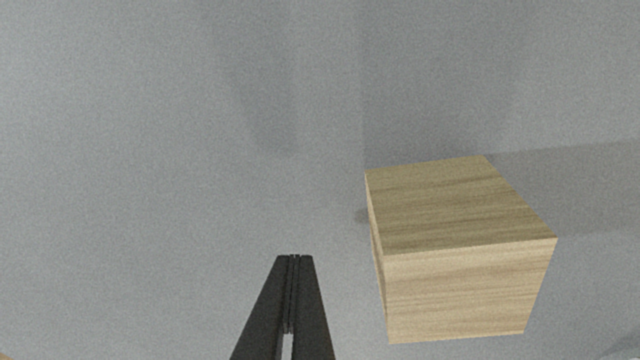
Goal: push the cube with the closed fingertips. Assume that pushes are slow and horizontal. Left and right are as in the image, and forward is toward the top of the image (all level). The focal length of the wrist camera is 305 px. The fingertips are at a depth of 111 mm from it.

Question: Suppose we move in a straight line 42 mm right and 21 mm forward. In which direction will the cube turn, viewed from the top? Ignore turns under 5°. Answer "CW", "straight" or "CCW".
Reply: CW

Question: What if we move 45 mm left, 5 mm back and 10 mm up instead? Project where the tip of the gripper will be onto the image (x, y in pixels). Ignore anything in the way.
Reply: (164, 290)
